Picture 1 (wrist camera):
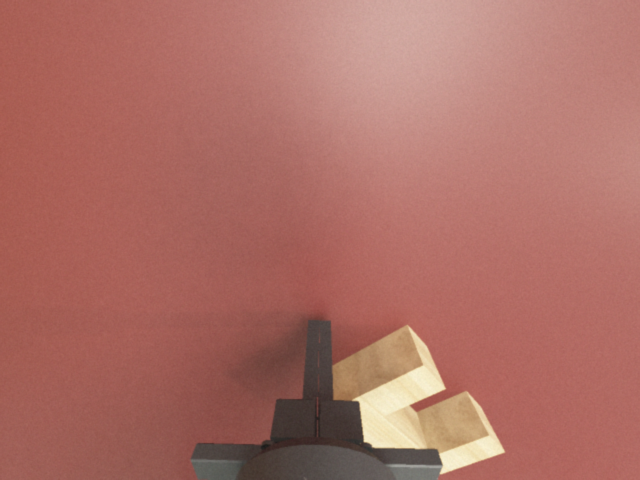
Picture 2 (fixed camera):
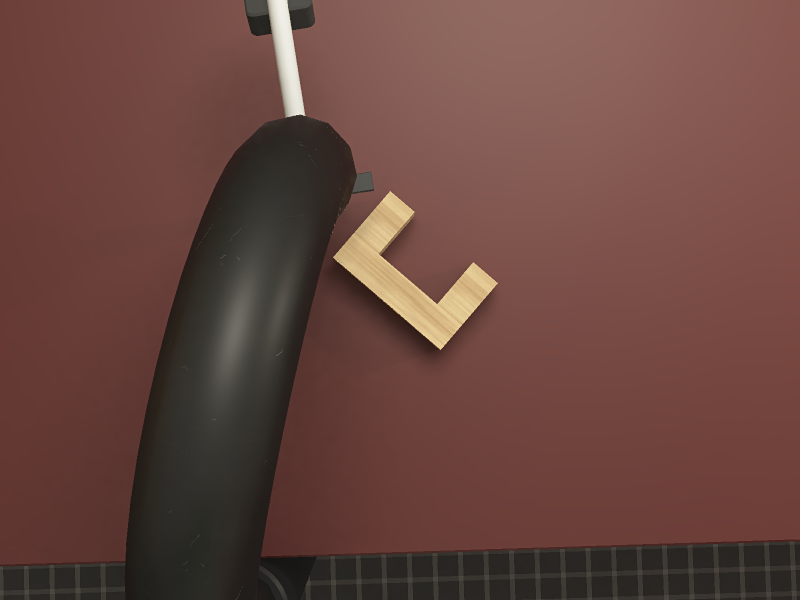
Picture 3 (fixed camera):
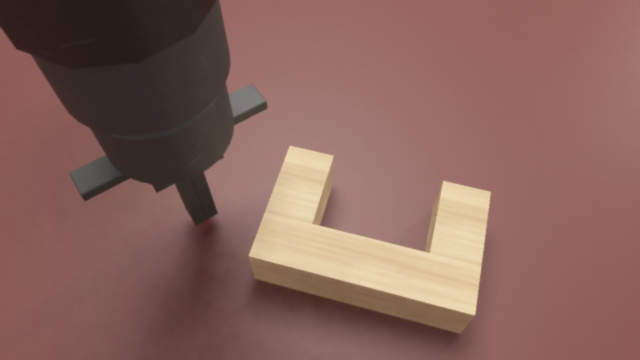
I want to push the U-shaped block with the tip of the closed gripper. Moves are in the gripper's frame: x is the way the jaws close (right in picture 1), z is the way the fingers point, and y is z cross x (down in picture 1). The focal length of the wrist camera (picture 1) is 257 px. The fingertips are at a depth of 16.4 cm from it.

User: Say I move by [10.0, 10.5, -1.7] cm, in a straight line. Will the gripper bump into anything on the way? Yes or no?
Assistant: Yes

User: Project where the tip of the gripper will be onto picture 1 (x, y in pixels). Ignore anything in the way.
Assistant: [450, 451]

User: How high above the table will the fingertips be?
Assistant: 2.4 cm

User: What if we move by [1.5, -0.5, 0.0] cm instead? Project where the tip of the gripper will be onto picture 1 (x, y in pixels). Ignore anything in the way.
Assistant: [342, 319]

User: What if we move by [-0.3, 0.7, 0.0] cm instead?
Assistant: [314, 334]

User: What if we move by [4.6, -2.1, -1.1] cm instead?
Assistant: [401, 314]

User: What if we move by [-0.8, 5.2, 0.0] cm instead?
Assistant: [306, 379]
